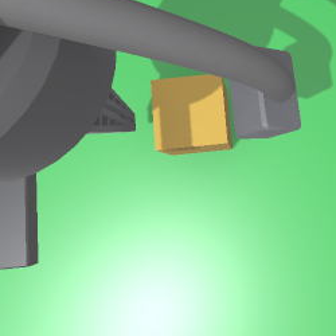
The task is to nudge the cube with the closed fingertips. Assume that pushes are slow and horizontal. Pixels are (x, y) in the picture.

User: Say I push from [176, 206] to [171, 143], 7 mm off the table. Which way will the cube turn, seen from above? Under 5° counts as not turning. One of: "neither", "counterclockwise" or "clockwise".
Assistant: clockwise
